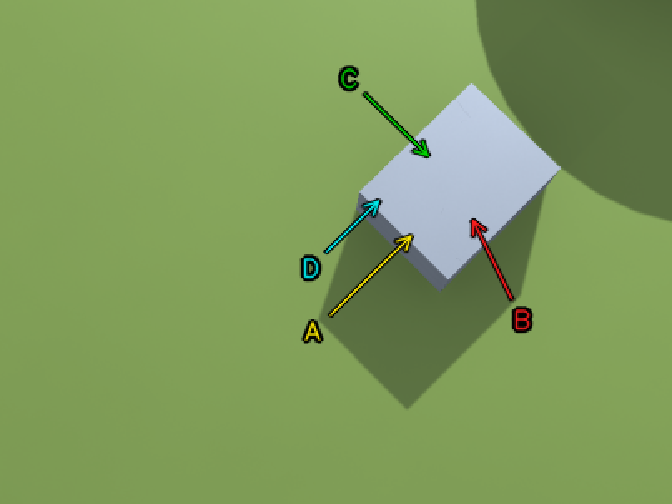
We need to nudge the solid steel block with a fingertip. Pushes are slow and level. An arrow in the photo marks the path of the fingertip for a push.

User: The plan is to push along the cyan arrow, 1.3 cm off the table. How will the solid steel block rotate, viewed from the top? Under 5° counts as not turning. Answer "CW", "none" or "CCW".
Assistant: CW
